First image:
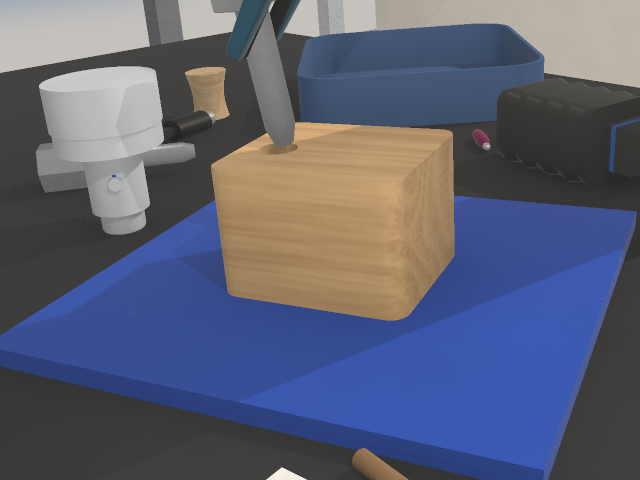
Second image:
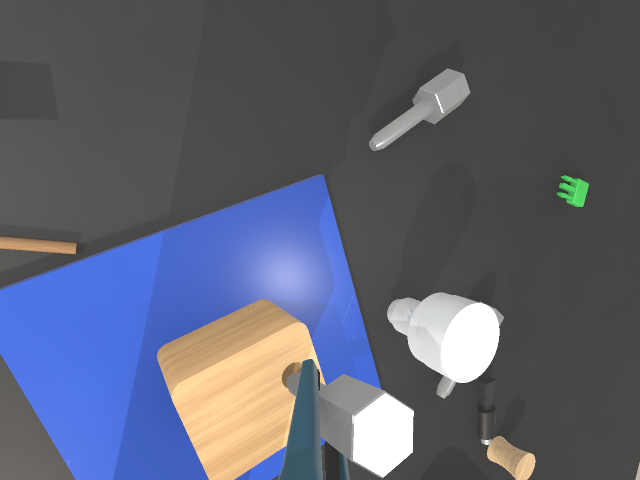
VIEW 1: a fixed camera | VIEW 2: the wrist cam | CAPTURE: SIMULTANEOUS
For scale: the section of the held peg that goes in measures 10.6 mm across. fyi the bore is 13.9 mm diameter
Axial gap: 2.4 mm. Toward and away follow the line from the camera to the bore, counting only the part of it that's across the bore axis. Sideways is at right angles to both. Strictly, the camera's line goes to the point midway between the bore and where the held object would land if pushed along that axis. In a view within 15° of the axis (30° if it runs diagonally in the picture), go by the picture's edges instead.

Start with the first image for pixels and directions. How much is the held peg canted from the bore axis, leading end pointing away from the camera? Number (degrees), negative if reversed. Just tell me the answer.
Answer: 12

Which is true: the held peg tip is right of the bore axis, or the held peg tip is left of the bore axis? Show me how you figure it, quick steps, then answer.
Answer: Leading end at (284, 141), bore at (278, 148)
Gap along the axis ≈ 2.4 mm
Pushed straight in, it lands at (284, 148)
Its miss has a component of 6.7 px right
Scale that way ≈ 2.88 px/mm
Offset = 6.7 / 2.88 = 2.3 mm
Answer: Right

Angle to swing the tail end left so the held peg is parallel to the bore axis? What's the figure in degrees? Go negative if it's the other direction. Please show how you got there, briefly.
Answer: Leading end at (284, 141)
30 mm back along its center line: (264, 61)
If it were straight, that would be at (275, 54)
The difference has a component of 12.0 px left
At about 3.04 px/mm, that's 12.0 / 3.04 = 3.9 mm
Its tail end leans asin(3.9 / 30) = 7° that way, so its leading end points right
Answer: -7

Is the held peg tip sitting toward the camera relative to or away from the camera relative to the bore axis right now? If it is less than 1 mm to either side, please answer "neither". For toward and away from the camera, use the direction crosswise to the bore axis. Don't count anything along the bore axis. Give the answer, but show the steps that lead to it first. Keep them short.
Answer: The first image: leading end at (284, 141), bore at (278, 148)
The second image: leading end at (293, 381), bore at (294, 375)
Let g be the gap along the axis, d the offset away from the first image's camera, and s the offset to the right in the first image
s ≈ 2.3 mm
In the first image it looks 2.2 mm out along the axis: 0.96 g + 0.28 d = 2.2
In the second image it looks 1.4 mm out along the axis: 0.58 g + 0.8 d + 0.11 s = 1.4
Solving: g = 2.4 mm, d = -0.3 mm
Answer: neither
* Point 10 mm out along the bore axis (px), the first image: (275, 120)
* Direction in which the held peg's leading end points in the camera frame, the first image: [0.19, 0.80, 0.57]
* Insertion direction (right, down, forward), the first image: [0.08, 0.92, 0.39]
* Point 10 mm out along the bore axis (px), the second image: (303, 384)
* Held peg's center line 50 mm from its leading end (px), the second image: (340, 408)
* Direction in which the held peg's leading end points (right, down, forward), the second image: [-0.42, 0.09, 0.90]
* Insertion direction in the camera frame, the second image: [-0.49, -0.14, 0.86]
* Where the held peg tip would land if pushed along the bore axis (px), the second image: (291, 379)
